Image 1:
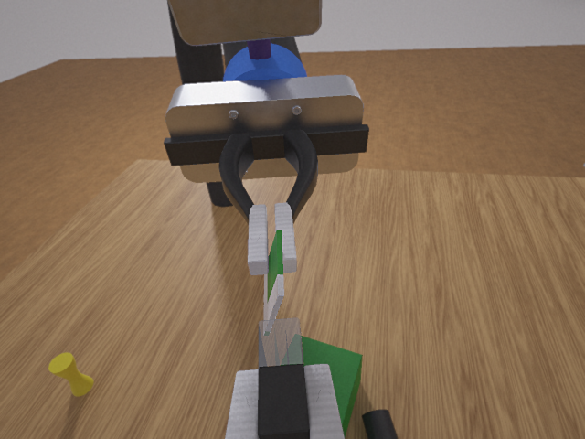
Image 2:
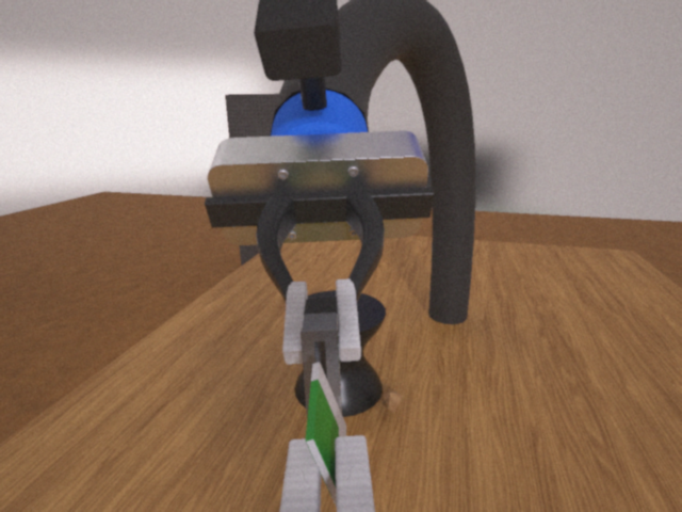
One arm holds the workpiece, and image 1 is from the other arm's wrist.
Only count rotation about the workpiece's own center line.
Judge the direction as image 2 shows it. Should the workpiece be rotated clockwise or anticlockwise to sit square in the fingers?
Clockwise

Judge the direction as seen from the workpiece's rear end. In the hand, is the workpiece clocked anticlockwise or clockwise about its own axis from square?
Anticlockwise

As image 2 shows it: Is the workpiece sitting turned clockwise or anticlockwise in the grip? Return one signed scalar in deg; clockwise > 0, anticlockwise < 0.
-17
